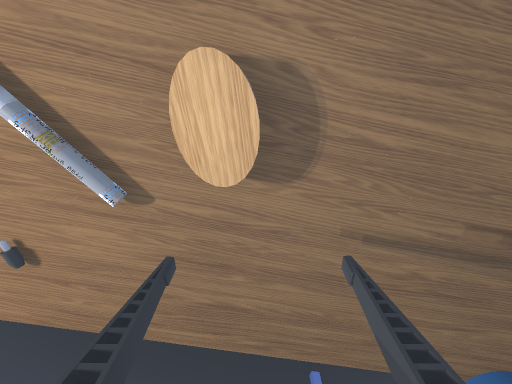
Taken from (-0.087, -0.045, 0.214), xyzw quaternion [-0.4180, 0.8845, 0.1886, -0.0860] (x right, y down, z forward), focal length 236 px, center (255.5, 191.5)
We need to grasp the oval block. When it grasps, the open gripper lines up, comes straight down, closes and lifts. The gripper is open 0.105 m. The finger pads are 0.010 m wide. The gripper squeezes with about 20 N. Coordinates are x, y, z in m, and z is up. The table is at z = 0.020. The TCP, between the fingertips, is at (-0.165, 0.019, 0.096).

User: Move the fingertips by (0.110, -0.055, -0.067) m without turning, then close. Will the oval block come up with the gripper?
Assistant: No.
